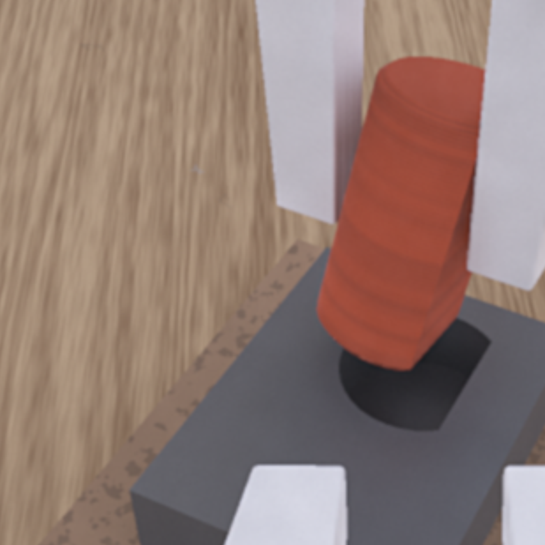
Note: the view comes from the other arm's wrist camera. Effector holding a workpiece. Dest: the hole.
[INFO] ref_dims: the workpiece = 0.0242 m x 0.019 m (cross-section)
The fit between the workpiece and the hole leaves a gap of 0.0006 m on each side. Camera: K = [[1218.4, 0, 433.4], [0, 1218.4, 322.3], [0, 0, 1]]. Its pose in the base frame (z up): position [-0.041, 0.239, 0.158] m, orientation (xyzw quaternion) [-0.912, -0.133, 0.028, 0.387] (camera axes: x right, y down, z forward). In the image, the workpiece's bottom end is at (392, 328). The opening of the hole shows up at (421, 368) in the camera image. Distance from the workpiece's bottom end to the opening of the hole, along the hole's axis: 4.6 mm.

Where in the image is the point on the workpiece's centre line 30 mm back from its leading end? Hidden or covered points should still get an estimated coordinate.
(445, 153)
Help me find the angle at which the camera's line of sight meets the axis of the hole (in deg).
43.4°
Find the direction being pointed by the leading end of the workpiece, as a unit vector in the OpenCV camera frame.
[-0.26, 0.82, 0.51]
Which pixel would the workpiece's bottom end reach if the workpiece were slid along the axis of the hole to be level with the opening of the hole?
(391, 349)
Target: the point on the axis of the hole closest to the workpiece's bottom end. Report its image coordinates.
(422, 347)
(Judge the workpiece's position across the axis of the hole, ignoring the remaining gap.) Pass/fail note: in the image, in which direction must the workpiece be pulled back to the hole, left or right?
Right
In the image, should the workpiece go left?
No
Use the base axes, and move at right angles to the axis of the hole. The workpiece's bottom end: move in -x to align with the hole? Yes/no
No
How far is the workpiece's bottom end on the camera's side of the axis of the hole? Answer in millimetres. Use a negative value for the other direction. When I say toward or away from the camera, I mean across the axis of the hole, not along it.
-3.6
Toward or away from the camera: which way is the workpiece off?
Away from the camera
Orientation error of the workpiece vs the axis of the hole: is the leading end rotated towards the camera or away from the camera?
Towards
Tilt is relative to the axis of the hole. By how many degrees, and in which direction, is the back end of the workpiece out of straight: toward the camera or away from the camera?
12.8°, away from the camera
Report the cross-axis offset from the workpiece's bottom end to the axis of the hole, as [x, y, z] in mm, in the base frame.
[5.4, -2.3, 0.0]
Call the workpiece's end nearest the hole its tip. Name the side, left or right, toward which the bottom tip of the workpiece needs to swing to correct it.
right
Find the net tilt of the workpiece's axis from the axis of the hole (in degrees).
17.5°
